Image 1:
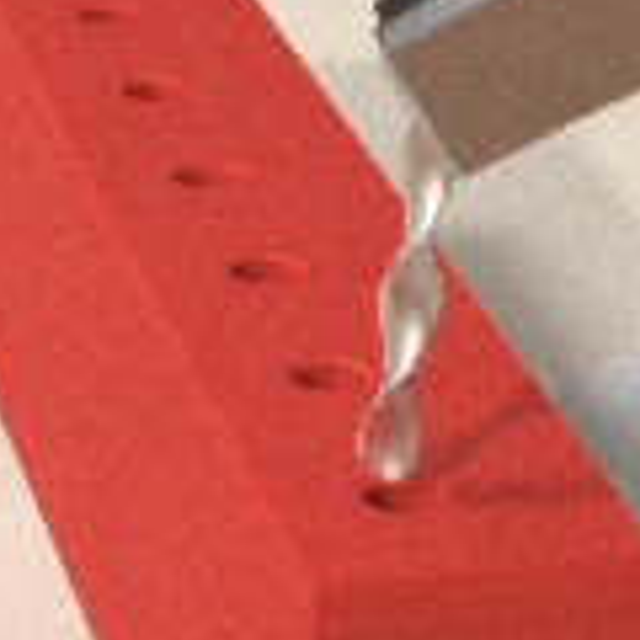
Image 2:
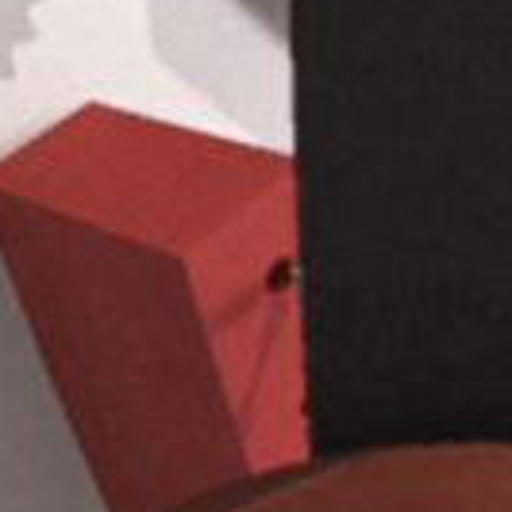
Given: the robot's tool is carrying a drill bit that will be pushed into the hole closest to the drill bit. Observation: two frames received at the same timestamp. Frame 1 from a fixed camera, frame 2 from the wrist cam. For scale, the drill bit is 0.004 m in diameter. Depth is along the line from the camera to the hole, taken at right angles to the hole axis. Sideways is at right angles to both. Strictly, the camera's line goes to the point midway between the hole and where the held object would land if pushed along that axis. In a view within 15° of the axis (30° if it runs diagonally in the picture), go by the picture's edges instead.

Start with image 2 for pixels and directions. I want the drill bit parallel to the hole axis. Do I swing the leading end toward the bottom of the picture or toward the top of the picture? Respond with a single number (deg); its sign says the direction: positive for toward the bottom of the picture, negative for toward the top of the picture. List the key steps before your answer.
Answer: Leading end at (300, 275)
10 mm back along its center line: (358, 299)
If it were straight, that would be at (365, 295)
The difference has a component of 5.4 px toward the bottom of the picture
At about 8.35 px/mm, that's 5.4 / 8.35 = 0.6 mm
Its back end leans asin(0.6 / 10) = 3° that way, so its leading end points toward the top of the picture
Answer: 3
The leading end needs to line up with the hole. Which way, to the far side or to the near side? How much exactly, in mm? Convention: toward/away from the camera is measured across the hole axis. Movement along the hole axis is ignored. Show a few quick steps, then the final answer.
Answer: Image 2: leading end at (300, 275), hole at (280, 279)
Image 1: leading end at (383, 470), hole at (406, 494)
Let g be the gap along the axis, d the offset away from image 2's camera, and s the offset downward in image 2
s ≈ -1.3 mm
In image 2 it looks 2.1 mm out along the axis: 0.8 g + 0.6 d = 2.1
In image 1 it looks -1.5 mm across the axis (right is positive): -0.85 d + 0.53 s = -1.5
Solving: g = 1.9 mm, d = 1.0 mm
Answer: 1.0 mm to the near side
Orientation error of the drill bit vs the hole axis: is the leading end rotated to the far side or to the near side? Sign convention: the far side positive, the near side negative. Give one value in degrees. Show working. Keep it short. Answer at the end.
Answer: If it were straight, the drill bit would be seen about 54° from end-on
It's seen about 48° from end-on
Its back end leans 54 - 48 = 6° to the near side, so its leading end points to the far side
Answer: 6
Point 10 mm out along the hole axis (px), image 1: (408, 352)
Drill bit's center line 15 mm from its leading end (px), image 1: (415, 257)
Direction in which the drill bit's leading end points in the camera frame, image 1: [-0.16, 0.93, 0.33]
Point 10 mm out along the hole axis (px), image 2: (344, 300)
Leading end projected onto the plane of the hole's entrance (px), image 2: (288, 271)
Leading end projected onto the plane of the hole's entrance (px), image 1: (382, 498)
